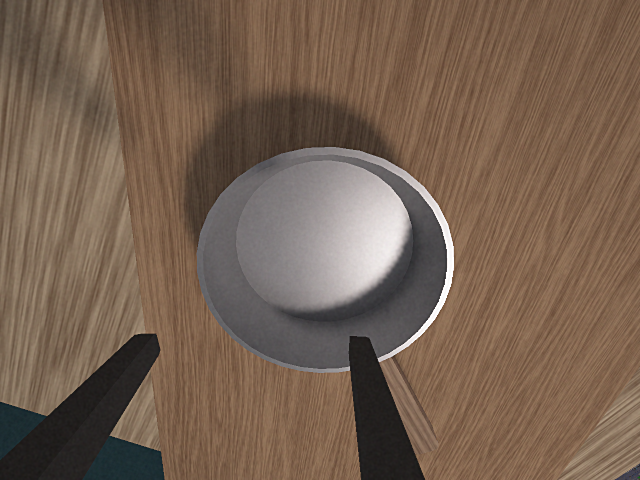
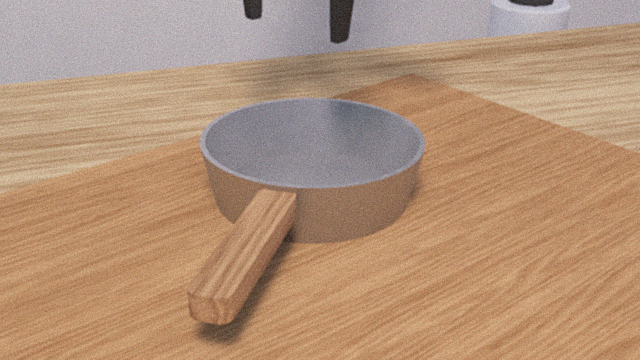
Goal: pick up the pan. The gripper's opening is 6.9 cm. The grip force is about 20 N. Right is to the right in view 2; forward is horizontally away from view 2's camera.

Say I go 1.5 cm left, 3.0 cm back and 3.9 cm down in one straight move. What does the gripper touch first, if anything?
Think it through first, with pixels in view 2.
Path of the gripper's tip: (294, 29) to (268, 103)
Height above the table: 10.4 cm to 6.6 cm
Nothing is in the way.
Answer: Nothing
